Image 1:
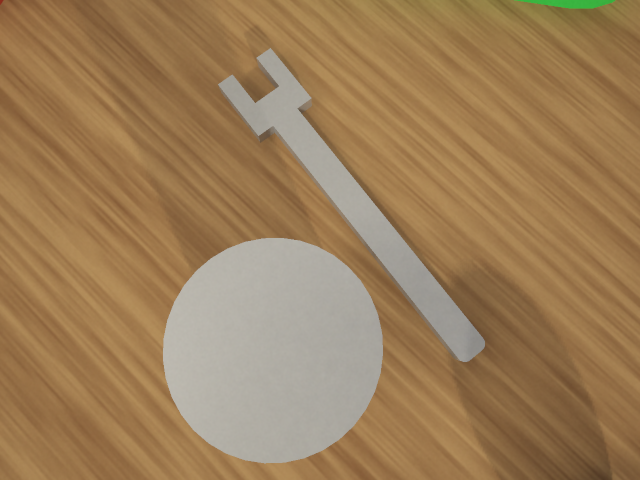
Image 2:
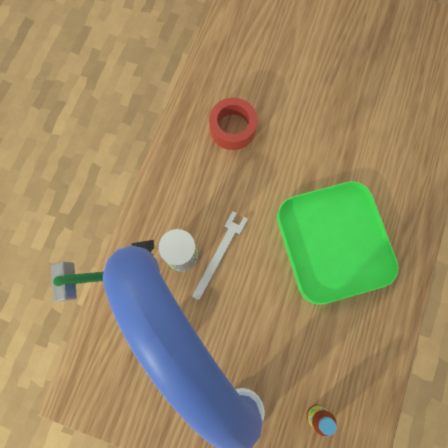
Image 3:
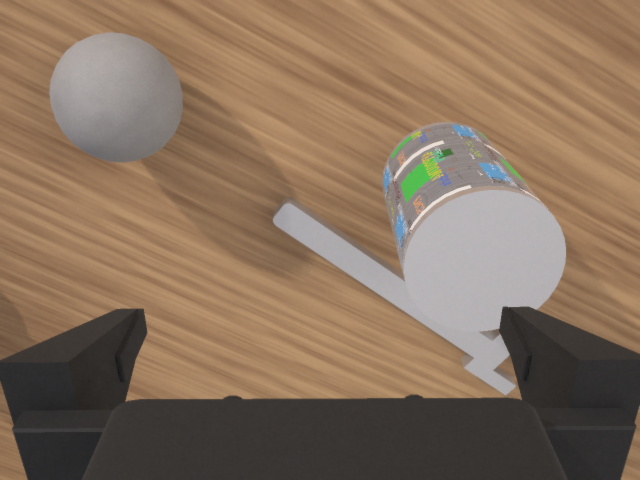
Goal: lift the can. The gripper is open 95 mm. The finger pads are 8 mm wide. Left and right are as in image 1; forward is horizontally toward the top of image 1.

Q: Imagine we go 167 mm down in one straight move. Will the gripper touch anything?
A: Yes.
